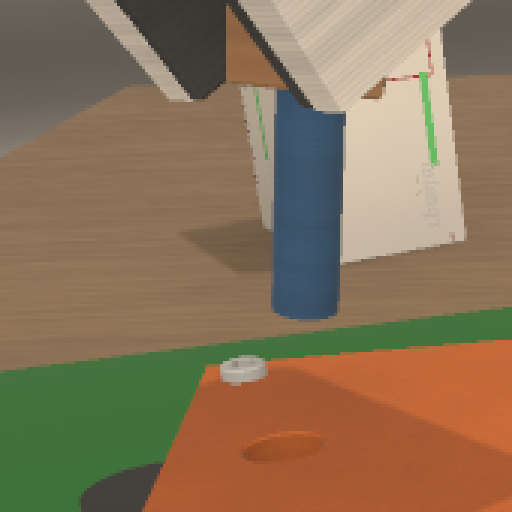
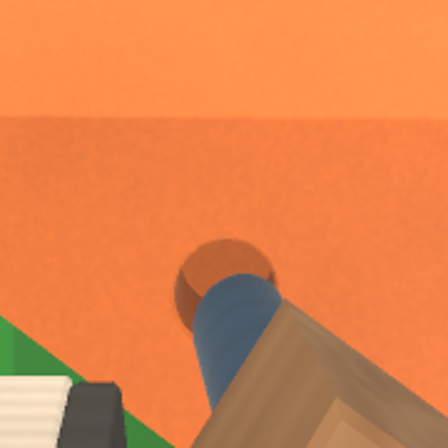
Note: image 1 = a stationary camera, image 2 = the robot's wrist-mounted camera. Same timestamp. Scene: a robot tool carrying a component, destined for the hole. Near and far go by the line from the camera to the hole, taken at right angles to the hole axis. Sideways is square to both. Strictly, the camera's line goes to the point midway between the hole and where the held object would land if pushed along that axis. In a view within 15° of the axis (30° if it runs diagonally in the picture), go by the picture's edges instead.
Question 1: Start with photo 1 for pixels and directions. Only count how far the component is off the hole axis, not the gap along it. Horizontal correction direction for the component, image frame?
left
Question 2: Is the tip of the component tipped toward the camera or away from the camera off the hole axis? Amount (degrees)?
5° away
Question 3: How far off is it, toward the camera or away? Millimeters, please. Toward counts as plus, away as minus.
-0.9 mm
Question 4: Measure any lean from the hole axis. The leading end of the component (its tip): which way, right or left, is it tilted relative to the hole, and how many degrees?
Left, 9°
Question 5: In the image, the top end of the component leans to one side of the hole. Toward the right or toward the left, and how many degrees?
Toward the right, 9°
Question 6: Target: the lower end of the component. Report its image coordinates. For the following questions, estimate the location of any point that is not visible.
(305, 308)
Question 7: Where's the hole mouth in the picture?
(283, 446)
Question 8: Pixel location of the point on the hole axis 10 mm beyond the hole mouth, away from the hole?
(270, 368)
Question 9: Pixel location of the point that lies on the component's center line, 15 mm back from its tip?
(308, 186)
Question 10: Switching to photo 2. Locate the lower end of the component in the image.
(240, 325)
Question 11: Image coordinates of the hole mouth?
(224, 293)
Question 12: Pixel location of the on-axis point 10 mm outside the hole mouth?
(221, 348)
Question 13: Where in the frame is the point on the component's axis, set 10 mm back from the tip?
(260, 378)
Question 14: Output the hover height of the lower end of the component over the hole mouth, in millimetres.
16.4
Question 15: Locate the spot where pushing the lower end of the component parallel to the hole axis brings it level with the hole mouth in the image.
(243, 239)
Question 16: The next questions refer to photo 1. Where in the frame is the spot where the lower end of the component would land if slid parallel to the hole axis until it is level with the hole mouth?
(326, 437)
